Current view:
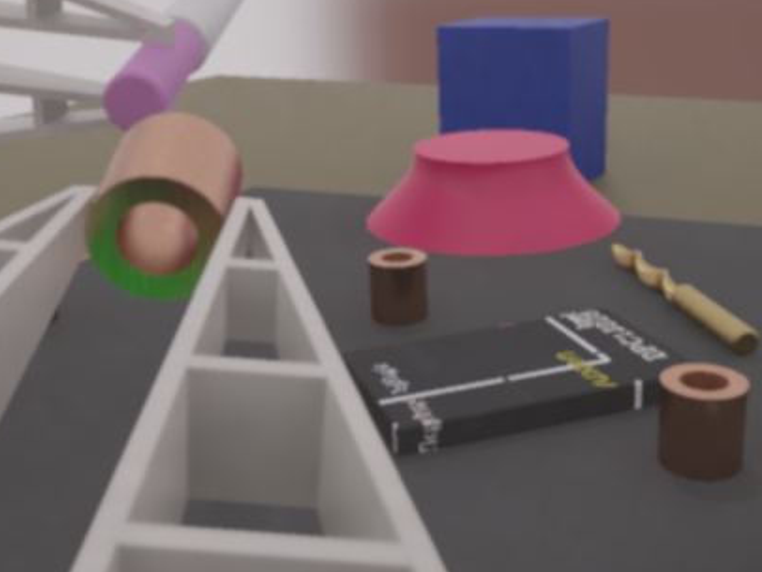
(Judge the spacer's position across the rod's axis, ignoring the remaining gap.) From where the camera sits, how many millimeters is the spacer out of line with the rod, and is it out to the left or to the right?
11 mm, to the right

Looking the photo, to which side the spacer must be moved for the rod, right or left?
Left

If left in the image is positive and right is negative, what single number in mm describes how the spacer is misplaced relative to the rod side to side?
-11 mm

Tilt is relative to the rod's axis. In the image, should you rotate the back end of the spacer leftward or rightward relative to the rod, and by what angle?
Leftward, 2°

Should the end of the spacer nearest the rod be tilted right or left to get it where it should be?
right

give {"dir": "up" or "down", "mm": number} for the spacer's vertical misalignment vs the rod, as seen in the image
{"dir": "down", "mm": 5}

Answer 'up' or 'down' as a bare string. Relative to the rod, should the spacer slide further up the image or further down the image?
up

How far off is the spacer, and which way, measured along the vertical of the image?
5 mm toward the bottom

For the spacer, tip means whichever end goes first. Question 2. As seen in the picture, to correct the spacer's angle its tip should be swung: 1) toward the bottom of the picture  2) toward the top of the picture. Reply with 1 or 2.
1

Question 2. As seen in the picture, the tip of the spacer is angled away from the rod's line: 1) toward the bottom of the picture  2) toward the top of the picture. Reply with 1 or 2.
2
